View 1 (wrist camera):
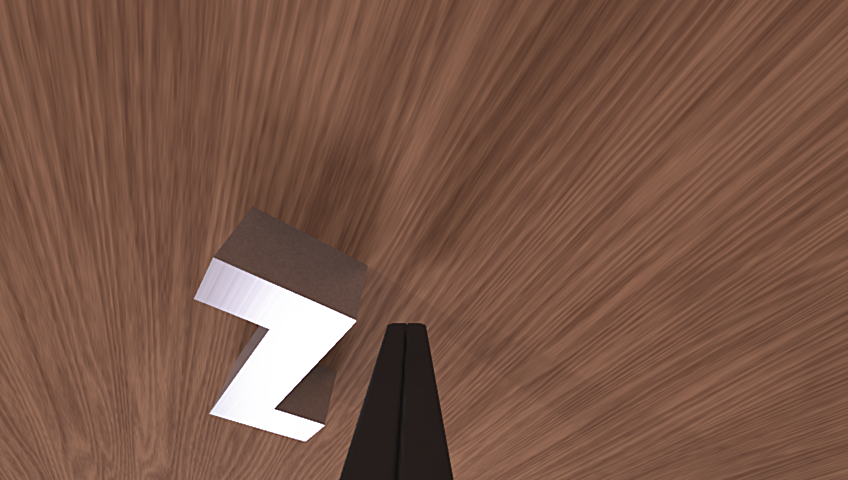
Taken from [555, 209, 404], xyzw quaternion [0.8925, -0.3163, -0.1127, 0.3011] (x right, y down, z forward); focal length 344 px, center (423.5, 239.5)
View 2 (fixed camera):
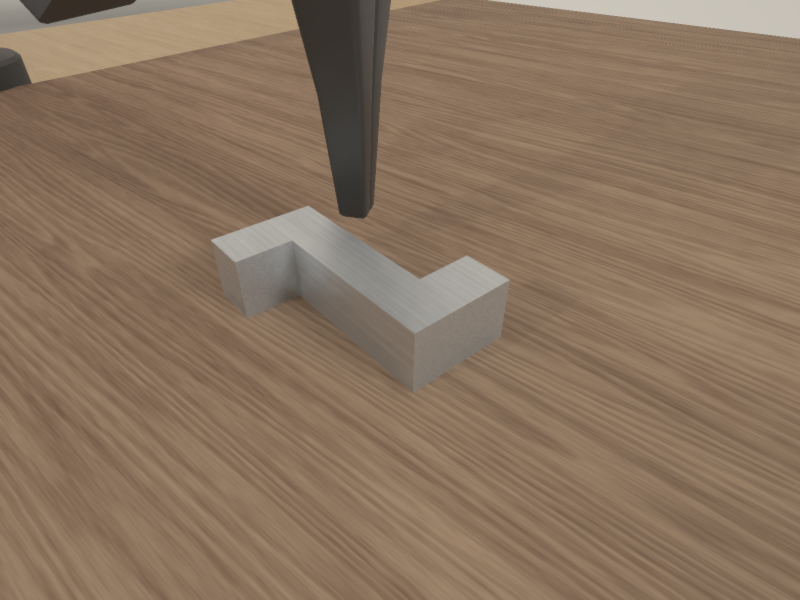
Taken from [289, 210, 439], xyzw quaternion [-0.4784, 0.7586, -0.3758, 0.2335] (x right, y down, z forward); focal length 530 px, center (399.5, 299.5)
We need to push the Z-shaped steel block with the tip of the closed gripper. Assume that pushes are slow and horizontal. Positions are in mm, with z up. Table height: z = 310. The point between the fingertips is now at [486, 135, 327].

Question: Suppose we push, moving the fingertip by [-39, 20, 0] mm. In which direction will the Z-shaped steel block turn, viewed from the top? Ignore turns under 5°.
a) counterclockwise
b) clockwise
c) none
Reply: a
